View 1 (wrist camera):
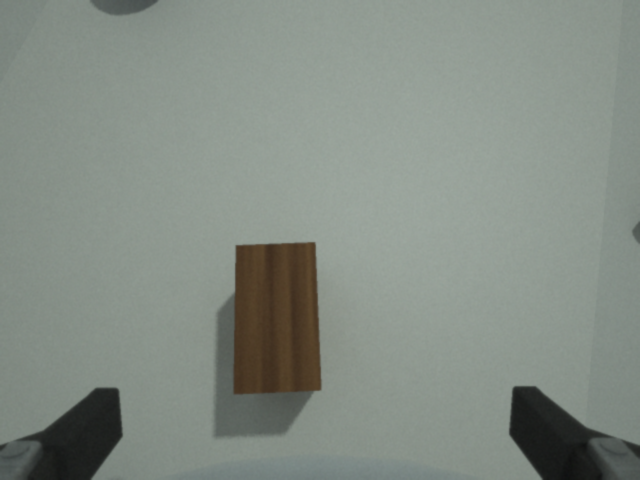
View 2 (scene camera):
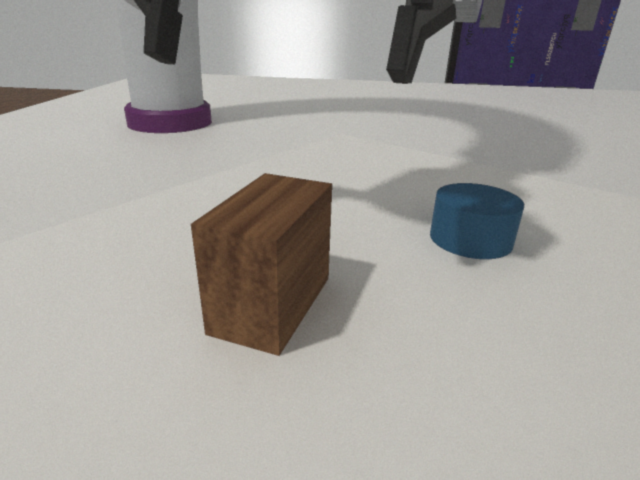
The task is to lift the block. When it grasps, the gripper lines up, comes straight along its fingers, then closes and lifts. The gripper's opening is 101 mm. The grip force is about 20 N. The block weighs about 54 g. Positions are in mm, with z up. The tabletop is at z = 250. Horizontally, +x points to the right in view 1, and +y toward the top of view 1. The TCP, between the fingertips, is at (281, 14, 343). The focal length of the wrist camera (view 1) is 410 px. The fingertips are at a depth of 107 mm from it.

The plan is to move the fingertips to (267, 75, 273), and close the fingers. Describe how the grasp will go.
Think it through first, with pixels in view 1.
Open fingertips: (178, 252) and (394, 252)
Their height above the table: 23 mm
Way in: clear.
The fingers overlap it by 32 mm from their tips.
Width at the pads: 31 mm
Once gripped, the pads press on it head-on.
Weight: about 54 g
Center of mass: (281, 319)
The pads can hold that.
Answer: It's held firmly, and lifts cleanly.
